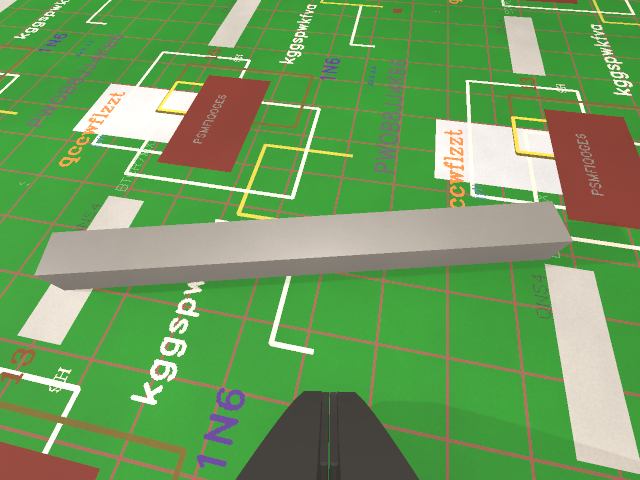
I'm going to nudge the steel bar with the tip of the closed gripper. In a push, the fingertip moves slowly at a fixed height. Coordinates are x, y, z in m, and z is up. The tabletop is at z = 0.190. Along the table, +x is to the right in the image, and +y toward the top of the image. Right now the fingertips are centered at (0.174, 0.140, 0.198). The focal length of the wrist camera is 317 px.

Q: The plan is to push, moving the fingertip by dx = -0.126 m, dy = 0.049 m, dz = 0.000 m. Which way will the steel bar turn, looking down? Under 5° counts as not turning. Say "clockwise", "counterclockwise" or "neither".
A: neither
